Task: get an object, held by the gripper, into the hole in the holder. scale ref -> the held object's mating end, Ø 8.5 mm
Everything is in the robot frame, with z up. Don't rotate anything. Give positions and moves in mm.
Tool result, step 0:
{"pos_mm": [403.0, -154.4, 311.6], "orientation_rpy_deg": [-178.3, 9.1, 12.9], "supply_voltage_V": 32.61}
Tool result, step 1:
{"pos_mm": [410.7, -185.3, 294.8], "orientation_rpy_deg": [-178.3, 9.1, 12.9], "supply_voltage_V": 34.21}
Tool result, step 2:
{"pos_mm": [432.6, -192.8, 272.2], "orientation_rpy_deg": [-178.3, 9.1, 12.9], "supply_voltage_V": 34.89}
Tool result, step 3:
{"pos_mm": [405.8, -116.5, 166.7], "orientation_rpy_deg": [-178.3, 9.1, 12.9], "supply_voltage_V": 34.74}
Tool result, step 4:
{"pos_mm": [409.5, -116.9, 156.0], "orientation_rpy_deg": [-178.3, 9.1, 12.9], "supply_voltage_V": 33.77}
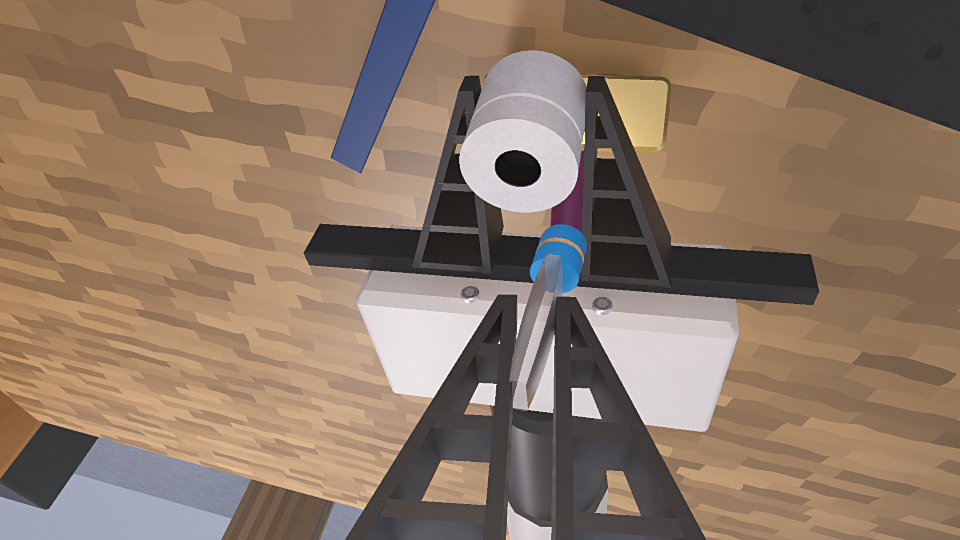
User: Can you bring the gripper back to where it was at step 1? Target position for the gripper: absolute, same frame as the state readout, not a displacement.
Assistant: [410.7, -185.3, 294.8]
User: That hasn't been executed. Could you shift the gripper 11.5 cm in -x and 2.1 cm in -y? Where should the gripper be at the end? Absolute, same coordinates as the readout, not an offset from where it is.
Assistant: [294.5, -137.9, 156.0]
